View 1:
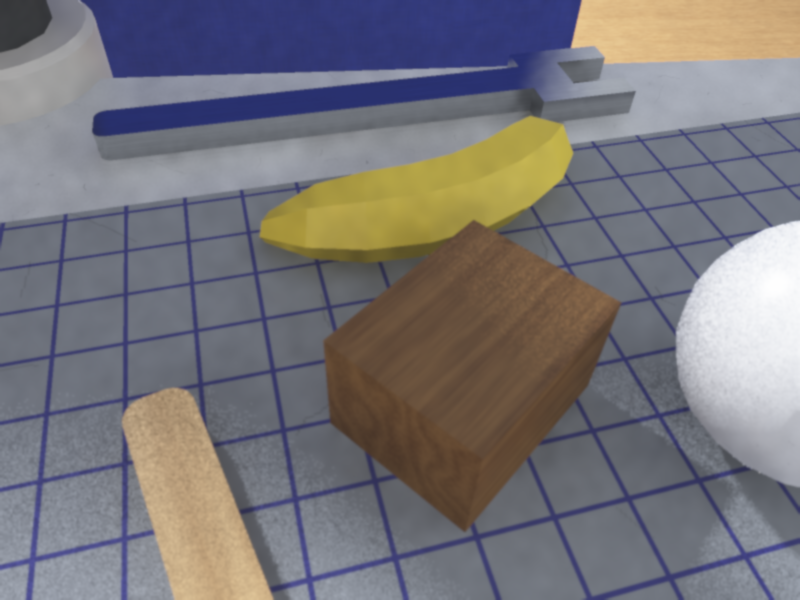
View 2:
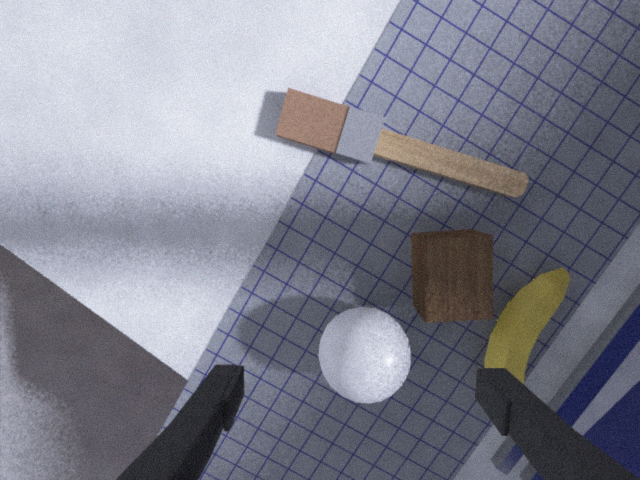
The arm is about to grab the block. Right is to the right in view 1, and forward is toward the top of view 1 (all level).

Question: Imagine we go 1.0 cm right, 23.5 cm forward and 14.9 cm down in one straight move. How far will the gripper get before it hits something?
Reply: All the way
